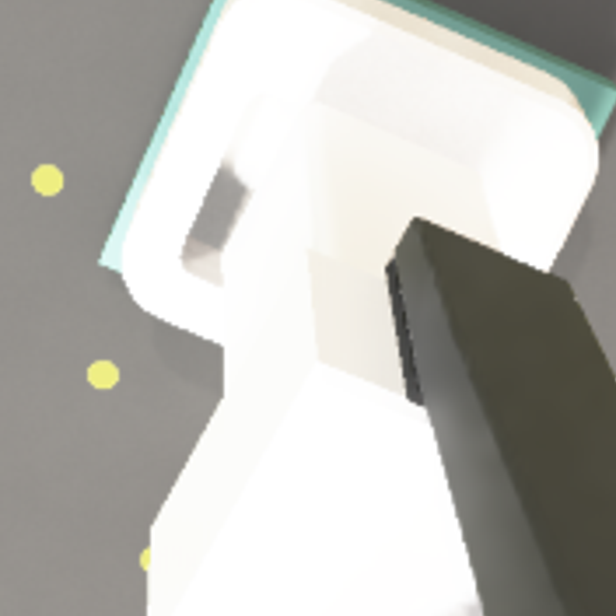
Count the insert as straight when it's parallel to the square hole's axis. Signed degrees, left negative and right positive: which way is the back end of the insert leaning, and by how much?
+2.5°
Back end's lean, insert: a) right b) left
a
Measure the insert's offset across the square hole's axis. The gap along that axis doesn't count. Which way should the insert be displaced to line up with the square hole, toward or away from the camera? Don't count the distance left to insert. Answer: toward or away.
away
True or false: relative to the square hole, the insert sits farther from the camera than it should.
False
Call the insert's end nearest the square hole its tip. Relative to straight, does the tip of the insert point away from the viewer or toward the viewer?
toward
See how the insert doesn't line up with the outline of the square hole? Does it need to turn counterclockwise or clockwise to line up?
counterclockwise
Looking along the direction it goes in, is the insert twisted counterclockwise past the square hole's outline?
No.
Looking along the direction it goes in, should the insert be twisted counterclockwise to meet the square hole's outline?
Yes.
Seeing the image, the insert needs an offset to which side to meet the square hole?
The left
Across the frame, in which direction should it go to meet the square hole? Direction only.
left
